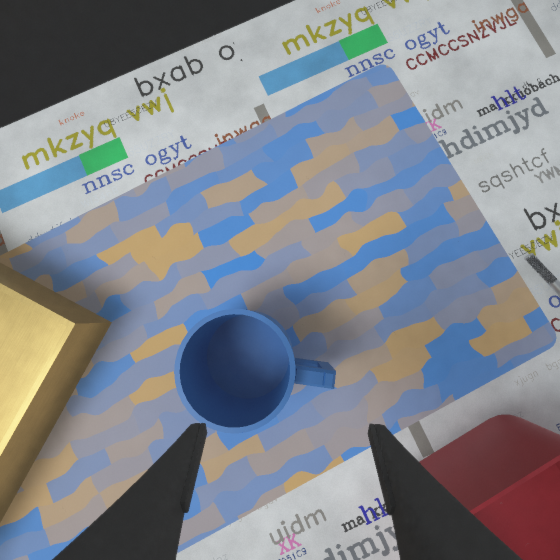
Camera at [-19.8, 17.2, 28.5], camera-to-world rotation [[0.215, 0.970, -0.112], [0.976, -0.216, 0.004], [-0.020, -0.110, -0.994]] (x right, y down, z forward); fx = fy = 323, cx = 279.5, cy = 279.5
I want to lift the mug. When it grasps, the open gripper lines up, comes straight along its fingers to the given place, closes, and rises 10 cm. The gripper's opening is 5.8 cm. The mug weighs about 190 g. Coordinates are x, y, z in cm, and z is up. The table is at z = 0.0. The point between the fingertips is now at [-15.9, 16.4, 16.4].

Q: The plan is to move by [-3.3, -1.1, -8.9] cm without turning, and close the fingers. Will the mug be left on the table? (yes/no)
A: yes

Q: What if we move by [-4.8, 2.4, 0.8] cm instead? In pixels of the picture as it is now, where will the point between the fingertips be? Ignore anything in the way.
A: [322, 280]

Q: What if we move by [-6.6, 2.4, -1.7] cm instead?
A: [308, 246]

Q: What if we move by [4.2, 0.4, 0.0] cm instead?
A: [326, 548]

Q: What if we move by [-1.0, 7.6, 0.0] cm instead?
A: [485, 354]
